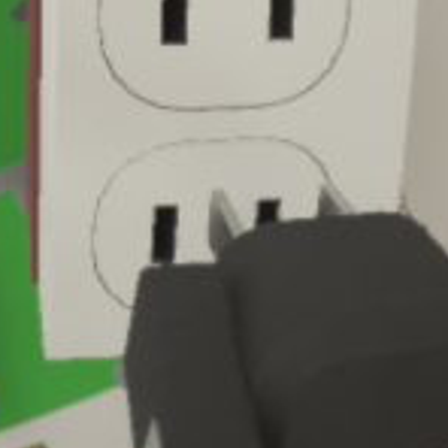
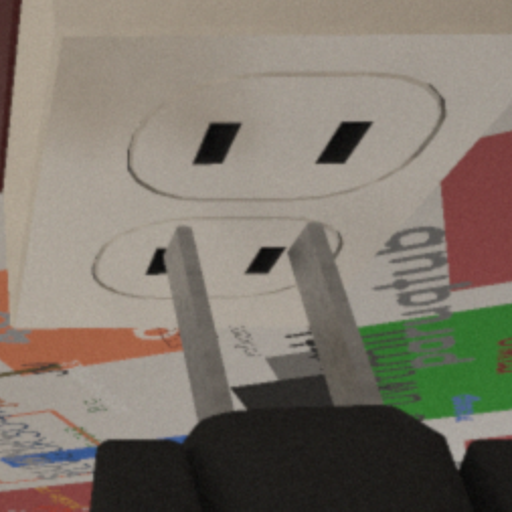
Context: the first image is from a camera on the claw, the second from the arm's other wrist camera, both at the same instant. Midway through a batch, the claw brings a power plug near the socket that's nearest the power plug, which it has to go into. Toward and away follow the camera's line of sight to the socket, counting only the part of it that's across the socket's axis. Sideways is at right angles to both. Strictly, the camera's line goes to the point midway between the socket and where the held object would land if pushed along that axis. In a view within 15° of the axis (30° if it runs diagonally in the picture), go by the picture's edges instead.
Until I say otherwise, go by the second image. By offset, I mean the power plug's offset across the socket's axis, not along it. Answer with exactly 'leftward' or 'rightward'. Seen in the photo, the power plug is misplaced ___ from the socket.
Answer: leftward
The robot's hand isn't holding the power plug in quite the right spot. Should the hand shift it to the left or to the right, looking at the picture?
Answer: It should shift it to the right.
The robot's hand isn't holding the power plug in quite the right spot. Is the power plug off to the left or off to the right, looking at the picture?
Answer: It's off to the left.
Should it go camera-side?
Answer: Yes.
